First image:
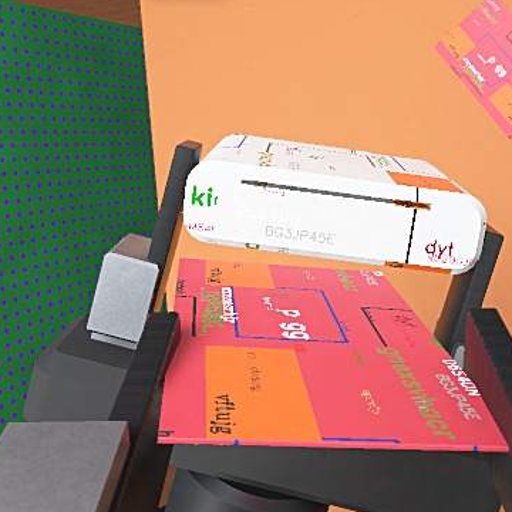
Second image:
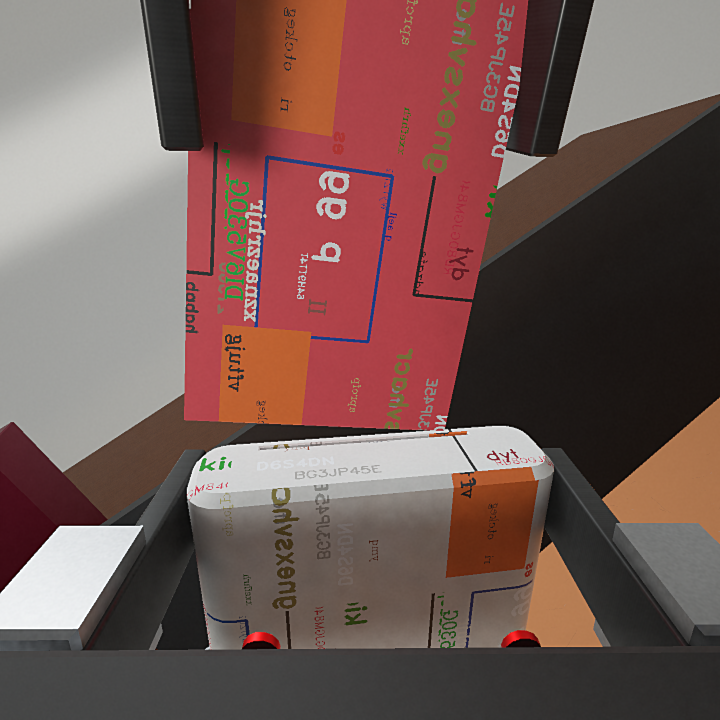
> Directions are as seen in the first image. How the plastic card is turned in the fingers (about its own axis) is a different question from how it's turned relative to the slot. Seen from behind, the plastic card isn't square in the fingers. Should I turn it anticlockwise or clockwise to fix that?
anticlockwise
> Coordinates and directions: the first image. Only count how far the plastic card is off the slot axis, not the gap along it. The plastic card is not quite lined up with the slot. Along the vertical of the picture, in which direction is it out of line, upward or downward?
Downward
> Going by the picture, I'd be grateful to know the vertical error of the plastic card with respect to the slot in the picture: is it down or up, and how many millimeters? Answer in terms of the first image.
Down, 16.4 mm
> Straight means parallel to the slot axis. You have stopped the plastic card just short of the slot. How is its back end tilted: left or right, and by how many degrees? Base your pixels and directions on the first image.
Right, 8°
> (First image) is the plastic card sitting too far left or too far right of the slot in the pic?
too far left
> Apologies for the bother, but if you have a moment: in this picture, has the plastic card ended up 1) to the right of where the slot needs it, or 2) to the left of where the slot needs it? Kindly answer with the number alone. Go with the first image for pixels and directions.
2
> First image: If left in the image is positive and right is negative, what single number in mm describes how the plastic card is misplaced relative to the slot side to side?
+15.2 mm
